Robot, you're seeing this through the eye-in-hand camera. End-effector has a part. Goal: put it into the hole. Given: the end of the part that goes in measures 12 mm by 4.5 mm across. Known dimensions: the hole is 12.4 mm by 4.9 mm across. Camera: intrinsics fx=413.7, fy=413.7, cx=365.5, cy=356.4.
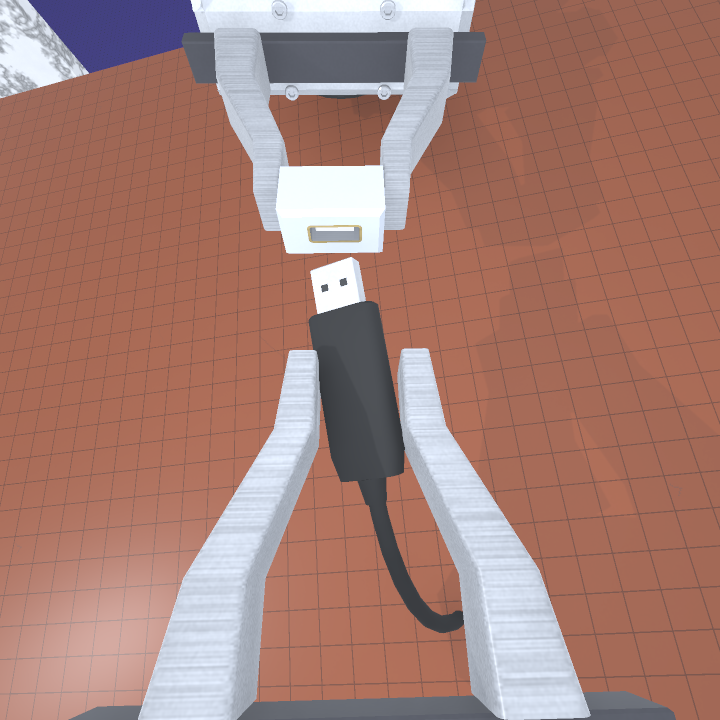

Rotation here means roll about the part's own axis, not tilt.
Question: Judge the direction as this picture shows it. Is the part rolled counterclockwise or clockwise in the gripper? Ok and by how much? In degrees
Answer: 24 deg counterclockwise
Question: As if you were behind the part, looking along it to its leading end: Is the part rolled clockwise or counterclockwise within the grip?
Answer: counterclockwise
